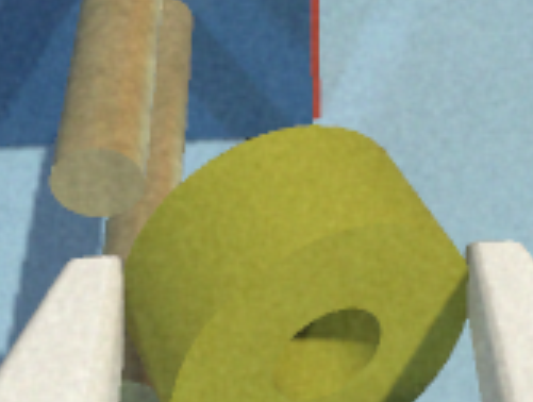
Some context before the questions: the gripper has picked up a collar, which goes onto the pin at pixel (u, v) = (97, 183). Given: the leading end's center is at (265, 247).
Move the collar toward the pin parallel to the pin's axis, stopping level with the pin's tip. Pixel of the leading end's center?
(265, 144)
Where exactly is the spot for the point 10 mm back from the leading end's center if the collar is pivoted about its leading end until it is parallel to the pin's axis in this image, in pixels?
(265, 358)
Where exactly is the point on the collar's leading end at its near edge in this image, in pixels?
(275, 128)
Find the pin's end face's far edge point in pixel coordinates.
(96, 216)
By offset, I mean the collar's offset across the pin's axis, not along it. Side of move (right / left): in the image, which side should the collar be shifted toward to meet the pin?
Left
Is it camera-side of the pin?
Yes.
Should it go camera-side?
No.
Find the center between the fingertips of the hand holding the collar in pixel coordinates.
(296, 272)
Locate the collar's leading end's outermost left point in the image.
(118, 288)
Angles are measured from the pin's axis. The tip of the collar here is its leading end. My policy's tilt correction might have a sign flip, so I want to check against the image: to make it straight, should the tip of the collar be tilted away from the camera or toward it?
The tip should be tilted toward the camera.
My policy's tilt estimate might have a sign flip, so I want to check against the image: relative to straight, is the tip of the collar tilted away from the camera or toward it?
The tip is tilted away from the camera.
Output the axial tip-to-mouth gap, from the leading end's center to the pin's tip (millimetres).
11 mm
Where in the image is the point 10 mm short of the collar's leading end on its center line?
(322, 345)
